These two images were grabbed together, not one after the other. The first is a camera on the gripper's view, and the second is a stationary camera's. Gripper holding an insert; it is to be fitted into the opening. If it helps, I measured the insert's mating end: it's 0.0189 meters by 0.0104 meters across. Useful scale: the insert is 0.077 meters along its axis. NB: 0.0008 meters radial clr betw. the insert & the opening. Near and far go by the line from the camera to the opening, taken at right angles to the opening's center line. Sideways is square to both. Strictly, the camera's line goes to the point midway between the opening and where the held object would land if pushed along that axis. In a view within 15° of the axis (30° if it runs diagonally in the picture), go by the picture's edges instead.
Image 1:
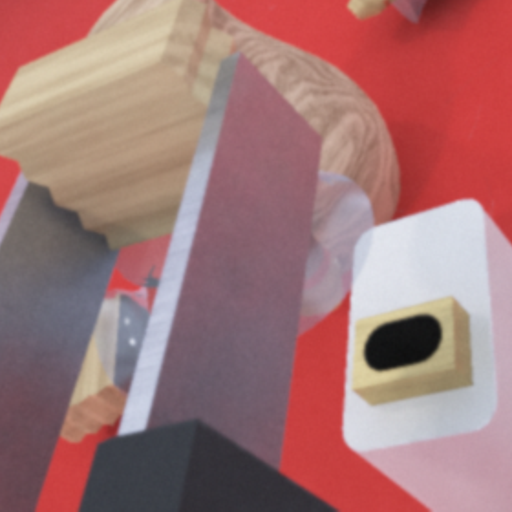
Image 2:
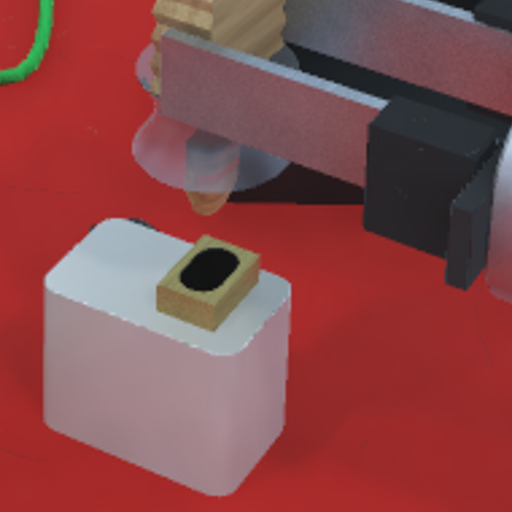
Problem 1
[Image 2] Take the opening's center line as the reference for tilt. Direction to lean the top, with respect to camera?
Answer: Toward the camera.

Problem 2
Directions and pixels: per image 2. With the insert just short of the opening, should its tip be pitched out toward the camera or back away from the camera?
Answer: Back away from the camera

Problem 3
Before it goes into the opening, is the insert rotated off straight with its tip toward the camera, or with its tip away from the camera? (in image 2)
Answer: It's rotated with its tip toward the camera.

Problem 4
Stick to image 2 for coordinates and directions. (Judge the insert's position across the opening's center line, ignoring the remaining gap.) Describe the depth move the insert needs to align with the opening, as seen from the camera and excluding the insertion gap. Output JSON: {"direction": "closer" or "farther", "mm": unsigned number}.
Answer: {"direction": "farther", "mm": 6}

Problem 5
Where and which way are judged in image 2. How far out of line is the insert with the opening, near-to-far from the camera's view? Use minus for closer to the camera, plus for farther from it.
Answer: -6 mm

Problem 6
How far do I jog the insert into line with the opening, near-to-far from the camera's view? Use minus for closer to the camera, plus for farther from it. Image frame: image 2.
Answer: +6 mm
